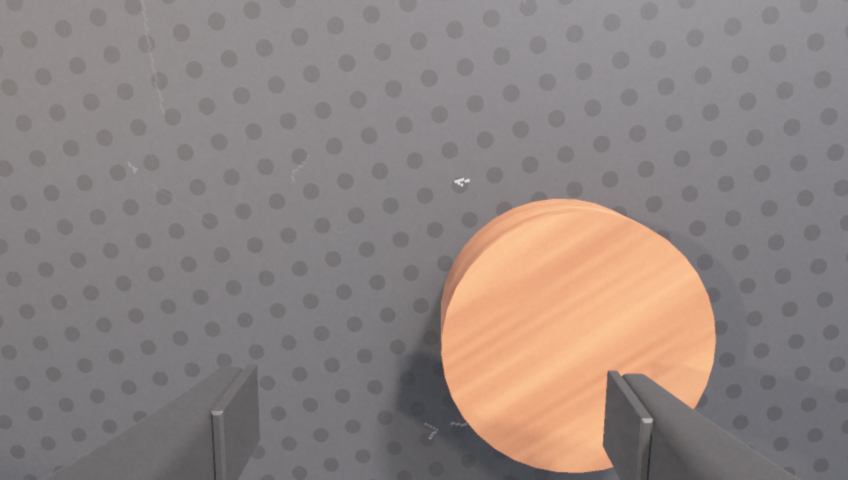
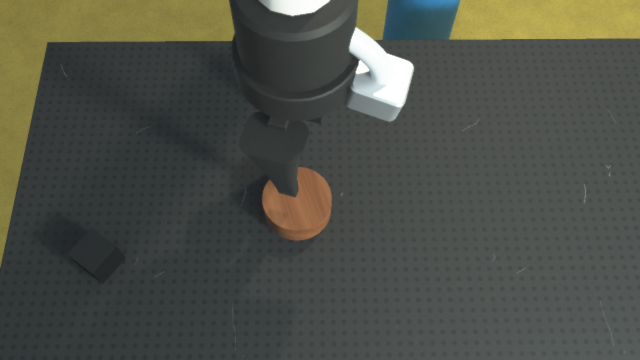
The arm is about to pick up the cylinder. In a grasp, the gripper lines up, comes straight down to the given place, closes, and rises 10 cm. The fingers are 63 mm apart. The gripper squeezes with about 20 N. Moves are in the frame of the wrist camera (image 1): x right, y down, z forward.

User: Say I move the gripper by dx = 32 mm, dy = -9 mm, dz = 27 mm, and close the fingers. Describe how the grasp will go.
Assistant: It's held firmly, and lifts cleanly.

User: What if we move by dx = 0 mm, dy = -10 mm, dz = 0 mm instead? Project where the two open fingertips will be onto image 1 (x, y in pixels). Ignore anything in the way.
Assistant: (259, 348) and (604, 354)

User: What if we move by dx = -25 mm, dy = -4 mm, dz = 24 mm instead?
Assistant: (174, 356) and (460, 361)
